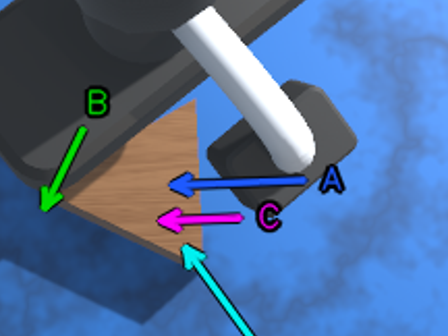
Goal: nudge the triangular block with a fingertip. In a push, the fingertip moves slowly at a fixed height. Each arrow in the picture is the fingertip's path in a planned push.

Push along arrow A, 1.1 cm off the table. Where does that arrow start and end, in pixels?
From (303, 180) to (173, 185)

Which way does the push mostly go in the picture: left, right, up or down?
left

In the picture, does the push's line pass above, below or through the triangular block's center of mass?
Through it

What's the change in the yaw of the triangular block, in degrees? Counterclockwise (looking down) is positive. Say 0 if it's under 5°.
0
